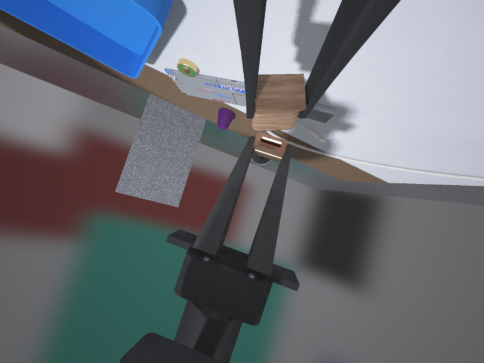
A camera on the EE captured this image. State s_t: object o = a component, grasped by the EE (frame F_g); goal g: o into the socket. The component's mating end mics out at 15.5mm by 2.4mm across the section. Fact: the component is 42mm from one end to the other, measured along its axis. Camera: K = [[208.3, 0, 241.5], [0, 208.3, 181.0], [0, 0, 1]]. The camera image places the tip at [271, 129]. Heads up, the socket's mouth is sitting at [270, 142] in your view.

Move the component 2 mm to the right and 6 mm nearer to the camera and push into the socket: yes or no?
No. Roll the component 19° clockwise, as seen from its tail end. Then make that move, and guide it straight in.
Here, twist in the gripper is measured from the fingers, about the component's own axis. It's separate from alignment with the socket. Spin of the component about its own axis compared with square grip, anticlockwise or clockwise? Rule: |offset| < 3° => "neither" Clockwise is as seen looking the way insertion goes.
neither
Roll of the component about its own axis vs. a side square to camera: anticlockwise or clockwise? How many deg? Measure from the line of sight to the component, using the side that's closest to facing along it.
anticlockwise, 14°
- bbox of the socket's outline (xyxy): [260, 137, 281, 147]
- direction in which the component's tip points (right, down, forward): [0.03, 0.20, 0.98]
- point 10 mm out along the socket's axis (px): [272, 136]
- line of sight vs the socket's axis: 23°
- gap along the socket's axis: 9 mm
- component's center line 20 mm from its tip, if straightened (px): [274, 114]
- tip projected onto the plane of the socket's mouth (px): [269, 134]
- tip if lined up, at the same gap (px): [272, 137]
